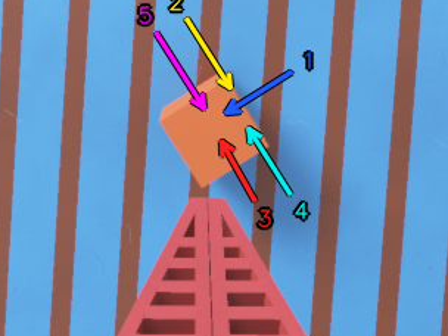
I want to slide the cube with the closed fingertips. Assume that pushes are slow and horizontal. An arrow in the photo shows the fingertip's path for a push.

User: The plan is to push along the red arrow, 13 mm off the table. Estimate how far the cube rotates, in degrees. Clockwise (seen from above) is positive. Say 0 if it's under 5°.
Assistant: 0
